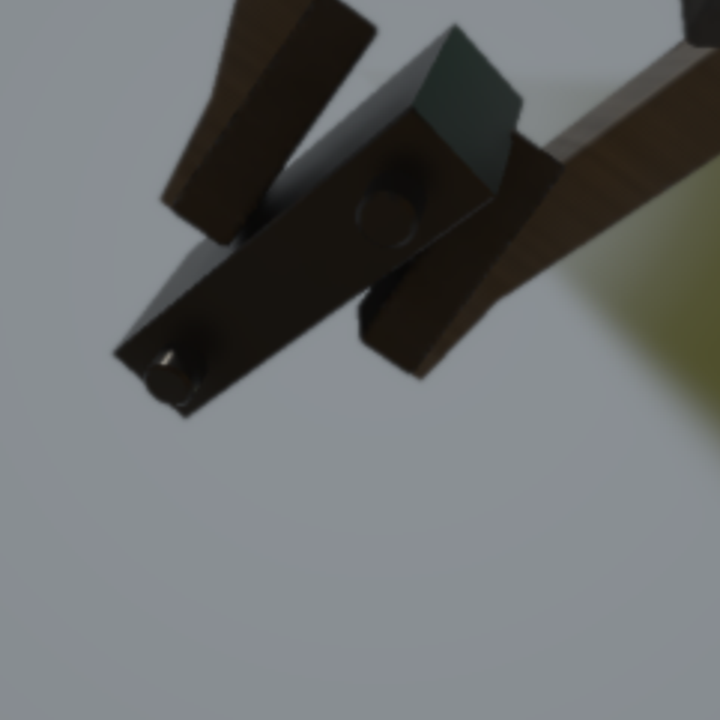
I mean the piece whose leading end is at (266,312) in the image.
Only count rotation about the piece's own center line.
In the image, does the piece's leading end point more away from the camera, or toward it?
toward
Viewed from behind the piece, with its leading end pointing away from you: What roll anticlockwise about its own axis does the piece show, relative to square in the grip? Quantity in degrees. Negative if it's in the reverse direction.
+12
